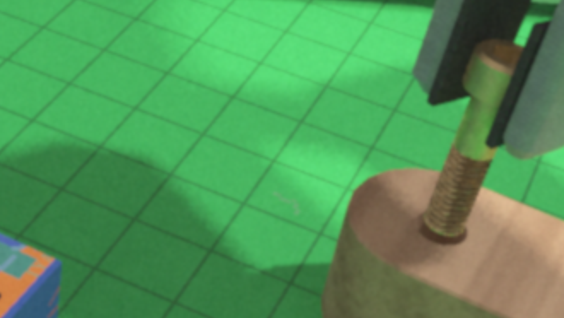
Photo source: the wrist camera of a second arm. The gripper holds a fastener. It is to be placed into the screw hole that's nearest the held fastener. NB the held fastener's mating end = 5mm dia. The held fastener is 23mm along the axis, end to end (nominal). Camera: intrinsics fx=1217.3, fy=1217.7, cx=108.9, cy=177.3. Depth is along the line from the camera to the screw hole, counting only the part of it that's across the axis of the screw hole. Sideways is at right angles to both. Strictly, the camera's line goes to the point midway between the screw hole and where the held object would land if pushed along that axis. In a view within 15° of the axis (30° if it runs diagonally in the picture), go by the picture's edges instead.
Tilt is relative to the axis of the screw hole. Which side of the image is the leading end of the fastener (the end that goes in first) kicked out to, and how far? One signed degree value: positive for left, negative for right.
2°
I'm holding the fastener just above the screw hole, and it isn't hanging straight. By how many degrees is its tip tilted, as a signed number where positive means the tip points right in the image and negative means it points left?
-2°
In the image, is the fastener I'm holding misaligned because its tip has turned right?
No
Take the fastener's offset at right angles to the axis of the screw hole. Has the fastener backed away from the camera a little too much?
No
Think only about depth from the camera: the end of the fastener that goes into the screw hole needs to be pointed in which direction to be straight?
Away from the camera
